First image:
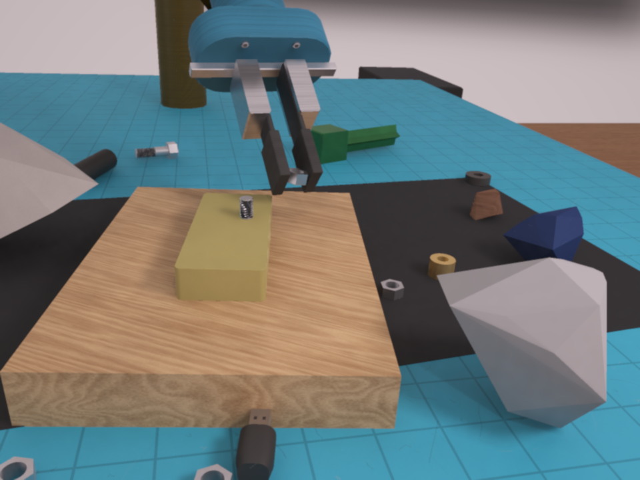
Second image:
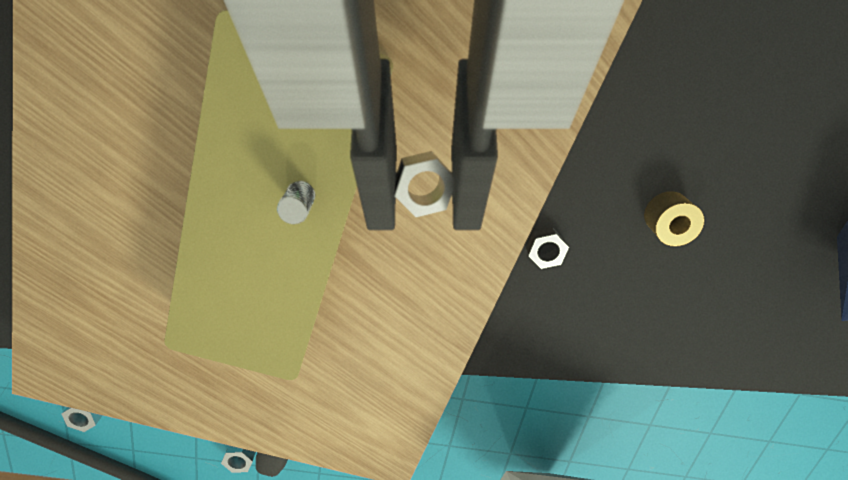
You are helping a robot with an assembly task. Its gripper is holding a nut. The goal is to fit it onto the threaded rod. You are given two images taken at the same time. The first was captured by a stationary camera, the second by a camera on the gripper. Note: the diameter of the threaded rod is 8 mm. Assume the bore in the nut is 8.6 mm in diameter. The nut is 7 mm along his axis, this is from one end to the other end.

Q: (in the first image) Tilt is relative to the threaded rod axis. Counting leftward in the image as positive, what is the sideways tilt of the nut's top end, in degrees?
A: -9.0°
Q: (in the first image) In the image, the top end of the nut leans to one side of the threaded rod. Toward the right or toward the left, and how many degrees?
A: Toward the right, 9.0°
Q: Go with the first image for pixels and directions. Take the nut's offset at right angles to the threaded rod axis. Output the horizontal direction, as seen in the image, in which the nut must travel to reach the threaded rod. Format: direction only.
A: left
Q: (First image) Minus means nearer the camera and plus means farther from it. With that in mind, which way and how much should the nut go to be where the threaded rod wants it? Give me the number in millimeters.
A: -20 mm
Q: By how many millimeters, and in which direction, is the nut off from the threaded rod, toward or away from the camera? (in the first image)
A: 20 mm away from the camera
